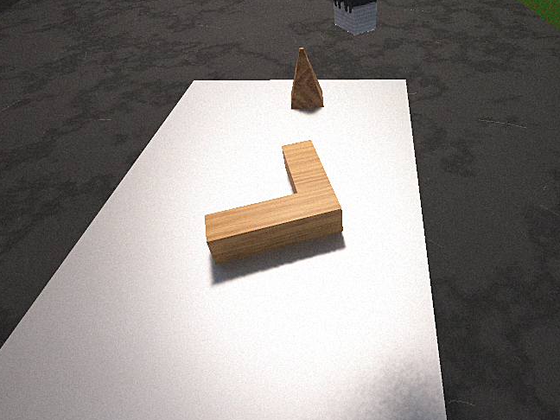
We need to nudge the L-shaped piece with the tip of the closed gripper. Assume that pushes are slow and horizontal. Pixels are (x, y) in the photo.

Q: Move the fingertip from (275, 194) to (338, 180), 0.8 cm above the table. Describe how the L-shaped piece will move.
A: It slides, and turns clockwise by about 25° (seen from above).
